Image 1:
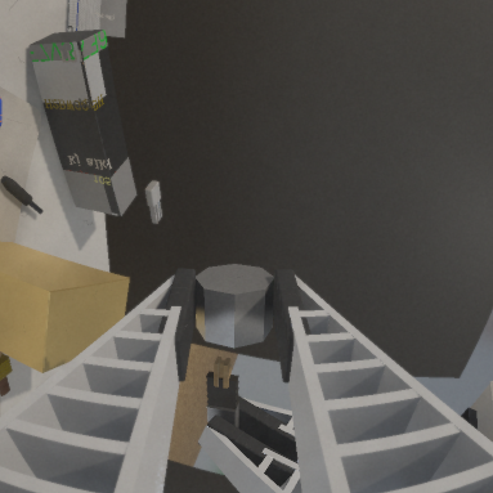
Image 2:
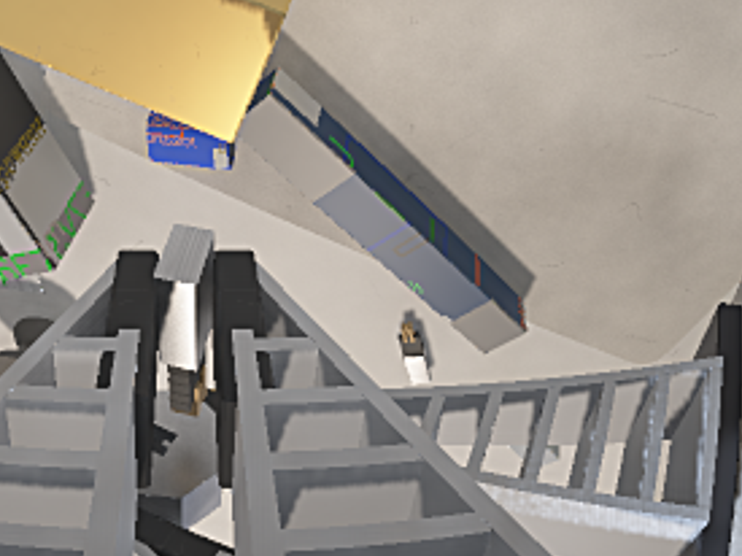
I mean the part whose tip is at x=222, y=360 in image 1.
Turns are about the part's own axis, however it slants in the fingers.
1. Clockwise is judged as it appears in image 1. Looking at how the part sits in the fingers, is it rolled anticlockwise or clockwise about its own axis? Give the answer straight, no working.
Anticlockwise

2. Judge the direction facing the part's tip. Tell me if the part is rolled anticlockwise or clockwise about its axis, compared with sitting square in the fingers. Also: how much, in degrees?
Anticlockwise, 16°

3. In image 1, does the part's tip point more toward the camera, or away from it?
Toward
